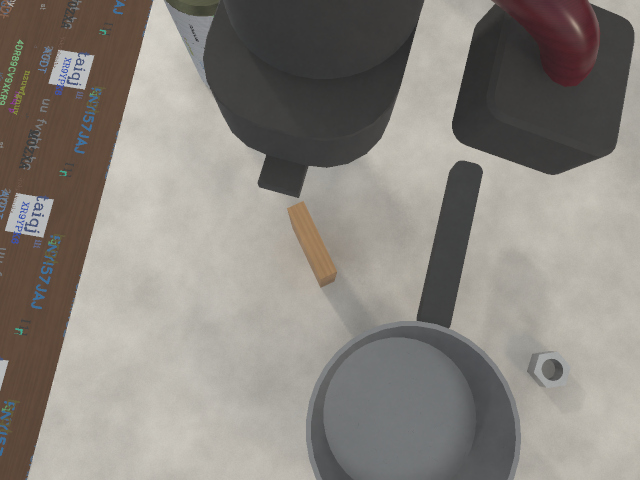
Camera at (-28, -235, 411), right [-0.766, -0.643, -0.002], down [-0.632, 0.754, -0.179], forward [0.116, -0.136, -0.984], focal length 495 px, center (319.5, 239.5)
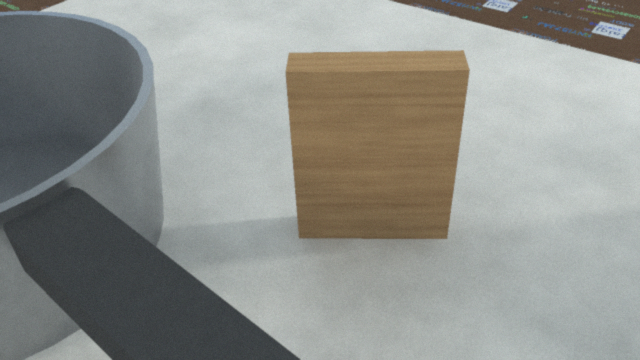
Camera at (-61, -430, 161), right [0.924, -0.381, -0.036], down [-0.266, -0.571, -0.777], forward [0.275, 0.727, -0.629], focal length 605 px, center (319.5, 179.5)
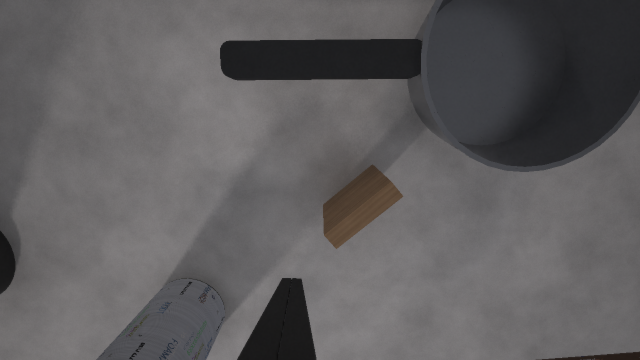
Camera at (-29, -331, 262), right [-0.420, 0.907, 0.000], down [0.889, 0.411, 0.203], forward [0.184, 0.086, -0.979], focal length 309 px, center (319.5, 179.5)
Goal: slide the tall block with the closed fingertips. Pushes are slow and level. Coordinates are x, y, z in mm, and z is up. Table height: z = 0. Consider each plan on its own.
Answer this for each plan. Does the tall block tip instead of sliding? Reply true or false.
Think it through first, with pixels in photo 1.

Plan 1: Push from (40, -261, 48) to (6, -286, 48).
Center of mass: (312, 247)
Path: (272, 243) to (329, 246)
The push is 48 mm up, and the edge of the base is 8 mm past the center of mass.
Tipping takes table friction over about 0.2, and most tables have more.
Answer: true

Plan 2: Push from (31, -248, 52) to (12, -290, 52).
Center of mass: (312, 247)
Path: (270, 262) to (326, 236)
The push is 52 mm up, and the edge of the base is 6 mm past the center of mass.
Tipping takes table friction over about 0.1, and most tables have more.
Answer: true

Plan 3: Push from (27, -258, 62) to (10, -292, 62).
Center of mass: (312, 247)
Path: (281, 253) to (331, 234)
The push is 62 mm up, and the edge of the base is 8 mm past the center of mass.
Tipping takes table friction over about 0.1, and most tables have more.
Answer: true
